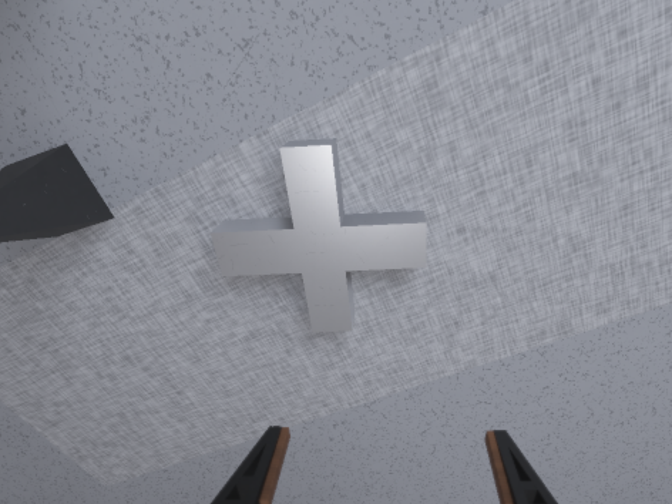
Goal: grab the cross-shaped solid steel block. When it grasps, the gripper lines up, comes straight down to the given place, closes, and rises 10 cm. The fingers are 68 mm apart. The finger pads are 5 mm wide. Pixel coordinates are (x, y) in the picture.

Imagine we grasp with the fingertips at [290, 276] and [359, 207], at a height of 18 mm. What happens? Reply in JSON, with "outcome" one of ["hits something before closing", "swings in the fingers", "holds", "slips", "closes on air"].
{"outcome": "holds"}
